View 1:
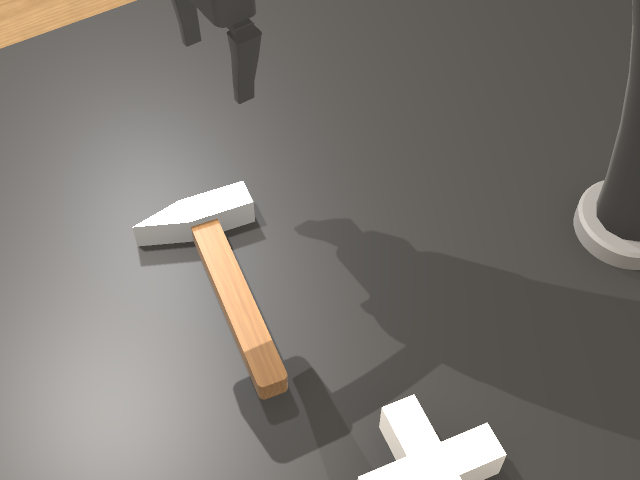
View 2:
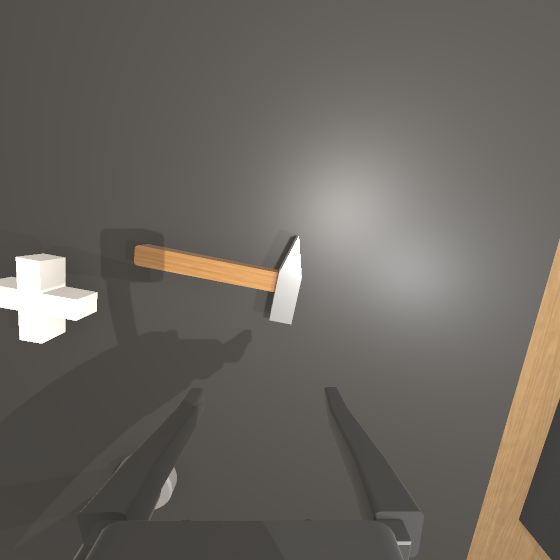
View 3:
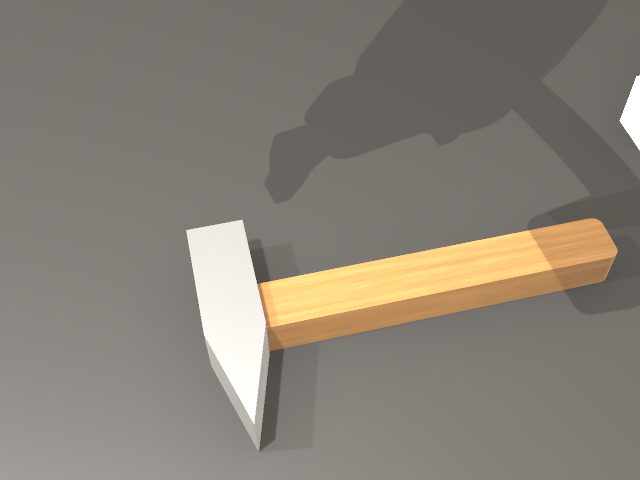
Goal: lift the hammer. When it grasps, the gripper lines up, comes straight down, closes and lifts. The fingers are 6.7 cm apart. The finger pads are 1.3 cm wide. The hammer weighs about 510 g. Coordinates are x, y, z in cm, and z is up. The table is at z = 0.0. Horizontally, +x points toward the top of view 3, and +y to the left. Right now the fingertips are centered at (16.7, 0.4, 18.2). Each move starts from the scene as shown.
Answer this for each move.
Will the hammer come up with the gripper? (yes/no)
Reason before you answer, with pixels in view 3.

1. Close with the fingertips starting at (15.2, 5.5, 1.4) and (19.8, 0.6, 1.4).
Open fingertips: (136, 291) and (248, 215)
Their height above the table: 1.4 cm
Way in: clear.
The fingers overlap it by 1.3 cm from their tips.
They meet a corner or a slope.
That's too steep for friction to hold.
Answer: no

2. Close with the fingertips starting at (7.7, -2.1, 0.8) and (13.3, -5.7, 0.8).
Open fingertips: (299, 449) and (381, 332)
Their height above the table: 0.8 cm
Way in: a finger hits the hammer at (378, 300).
Answer: no

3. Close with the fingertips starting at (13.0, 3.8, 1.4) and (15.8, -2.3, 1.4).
Open fingertips: (169, 333) and (306, 280)
Their height above the table: 1.4 cm
Way in: a finger hits the hammer at (311, 281).
Answer: no
